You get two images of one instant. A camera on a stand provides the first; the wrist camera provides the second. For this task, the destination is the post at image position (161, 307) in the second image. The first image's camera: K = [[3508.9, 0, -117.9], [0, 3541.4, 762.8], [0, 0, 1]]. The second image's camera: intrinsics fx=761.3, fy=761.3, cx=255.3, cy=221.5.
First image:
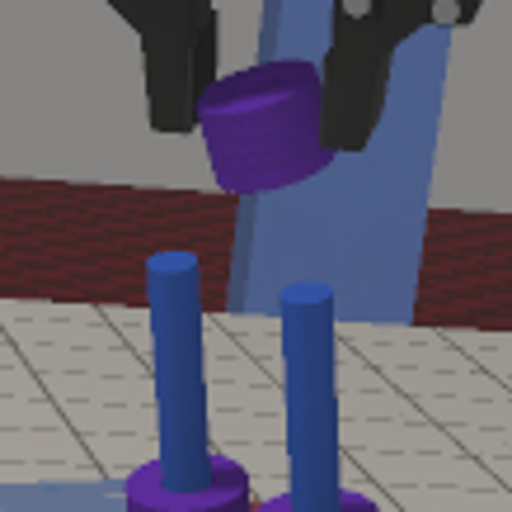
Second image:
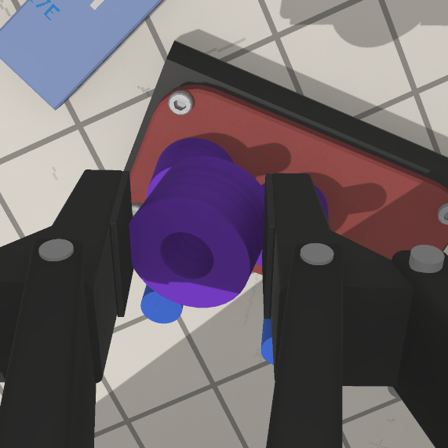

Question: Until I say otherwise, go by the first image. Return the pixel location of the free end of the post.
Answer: x=172, y=261

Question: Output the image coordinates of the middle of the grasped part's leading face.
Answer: x=276, y=166

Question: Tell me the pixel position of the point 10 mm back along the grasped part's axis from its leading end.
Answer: x=262, y=114

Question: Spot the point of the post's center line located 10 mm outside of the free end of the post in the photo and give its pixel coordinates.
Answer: x=168, y=207

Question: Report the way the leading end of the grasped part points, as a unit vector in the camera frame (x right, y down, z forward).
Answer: [0.30, 0.84, 0.46]

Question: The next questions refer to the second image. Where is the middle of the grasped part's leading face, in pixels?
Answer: x=214, y=208

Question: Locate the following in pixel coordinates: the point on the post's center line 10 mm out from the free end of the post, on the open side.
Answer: x=152, y=339

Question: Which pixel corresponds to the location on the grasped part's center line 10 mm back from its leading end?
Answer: x=196, y=238

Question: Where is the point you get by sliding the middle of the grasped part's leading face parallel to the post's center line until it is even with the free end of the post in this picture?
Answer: x=217, y=193

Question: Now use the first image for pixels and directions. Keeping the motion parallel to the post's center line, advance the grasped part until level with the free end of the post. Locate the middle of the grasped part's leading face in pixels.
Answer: x=278, y=195

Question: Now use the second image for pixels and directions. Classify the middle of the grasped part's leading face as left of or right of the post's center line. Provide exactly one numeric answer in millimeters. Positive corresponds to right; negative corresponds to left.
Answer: +5.7

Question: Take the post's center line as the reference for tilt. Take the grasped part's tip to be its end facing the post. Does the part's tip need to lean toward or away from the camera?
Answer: It needs to lean away from the camera.

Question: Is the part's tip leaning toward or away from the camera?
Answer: It's leaning toward the camera.

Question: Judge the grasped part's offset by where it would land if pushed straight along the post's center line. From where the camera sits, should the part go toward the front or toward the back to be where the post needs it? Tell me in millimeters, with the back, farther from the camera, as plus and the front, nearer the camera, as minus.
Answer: +30.9 mm

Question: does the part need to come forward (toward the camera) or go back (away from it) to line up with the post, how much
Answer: back, 30.9 mm

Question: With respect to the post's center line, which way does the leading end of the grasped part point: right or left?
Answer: Right

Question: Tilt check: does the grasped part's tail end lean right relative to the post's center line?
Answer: No

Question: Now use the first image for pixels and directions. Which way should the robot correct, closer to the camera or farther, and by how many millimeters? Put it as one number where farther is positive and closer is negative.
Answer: -24.9 mm
